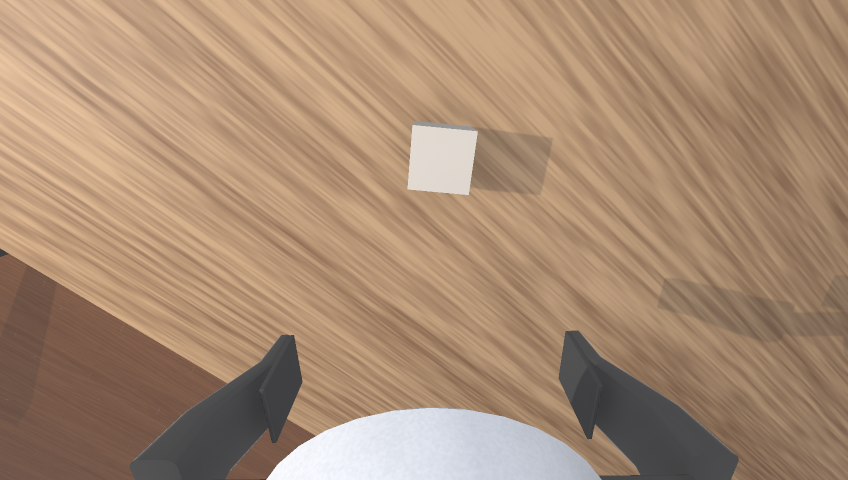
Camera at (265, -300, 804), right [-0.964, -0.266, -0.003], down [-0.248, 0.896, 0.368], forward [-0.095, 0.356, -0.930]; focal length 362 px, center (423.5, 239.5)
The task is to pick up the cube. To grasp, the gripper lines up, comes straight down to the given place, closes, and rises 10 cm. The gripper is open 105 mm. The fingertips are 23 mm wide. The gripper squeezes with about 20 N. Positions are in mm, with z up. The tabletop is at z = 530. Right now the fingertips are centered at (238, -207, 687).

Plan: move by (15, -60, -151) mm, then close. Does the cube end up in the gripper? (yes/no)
yes
